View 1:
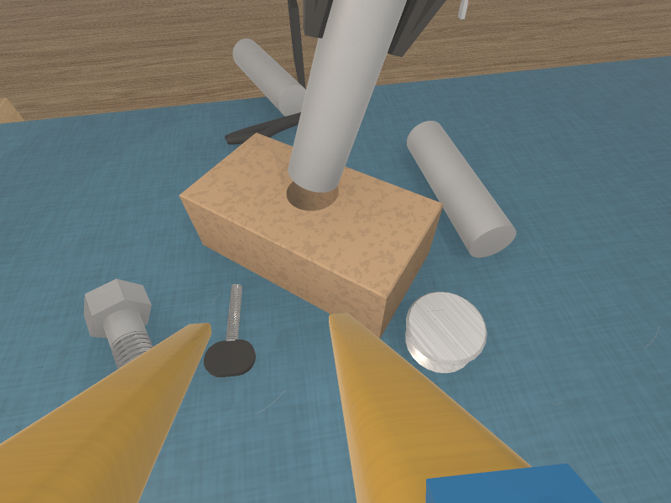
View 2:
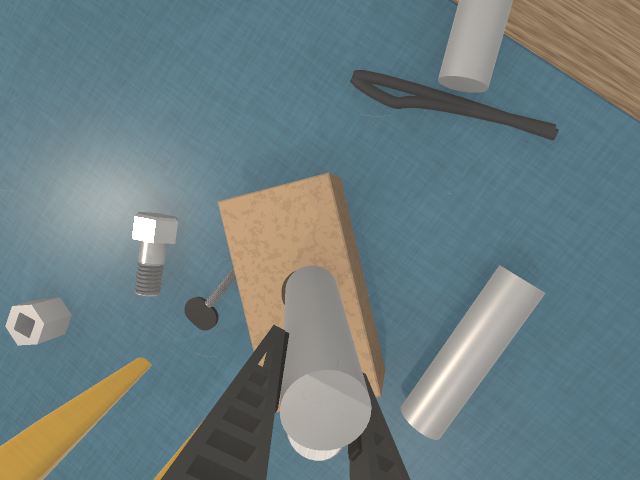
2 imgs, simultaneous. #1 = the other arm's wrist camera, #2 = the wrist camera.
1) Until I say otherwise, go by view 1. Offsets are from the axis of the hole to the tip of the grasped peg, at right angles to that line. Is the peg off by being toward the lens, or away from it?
Away from the lens, 5.4 mm.
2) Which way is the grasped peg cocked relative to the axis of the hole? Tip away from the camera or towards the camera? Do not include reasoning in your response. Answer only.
Towards
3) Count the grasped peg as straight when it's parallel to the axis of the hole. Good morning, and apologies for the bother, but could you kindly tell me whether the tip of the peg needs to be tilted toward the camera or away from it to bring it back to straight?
Away
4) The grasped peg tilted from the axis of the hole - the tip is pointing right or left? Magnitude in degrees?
Left, 18°
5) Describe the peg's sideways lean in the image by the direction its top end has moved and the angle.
Right, 18°
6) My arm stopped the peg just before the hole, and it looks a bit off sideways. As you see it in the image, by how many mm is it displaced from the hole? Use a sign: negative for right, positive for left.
-1.5 mm
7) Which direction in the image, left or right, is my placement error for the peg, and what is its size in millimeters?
Right, 1.5 mm
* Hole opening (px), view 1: (312, 191)
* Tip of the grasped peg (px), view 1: (313, 174)
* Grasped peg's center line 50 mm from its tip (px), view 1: (343, 76)
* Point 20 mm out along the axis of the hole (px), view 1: (309, 160)
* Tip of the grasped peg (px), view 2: (311, 290)
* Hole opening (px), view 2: (305, 294)
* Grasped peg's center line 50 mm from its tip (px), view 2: (316, 335)
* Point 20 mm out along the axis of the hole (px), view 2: (296, 302)
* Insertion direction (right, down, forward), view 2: [0.20, -0.07, 0.98]
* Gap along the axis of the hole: 6.6 mm
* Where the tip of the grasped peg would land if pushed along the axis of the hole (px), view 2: (314, 288)
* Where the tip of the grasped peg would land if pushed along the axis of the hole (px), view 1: (314, 184)
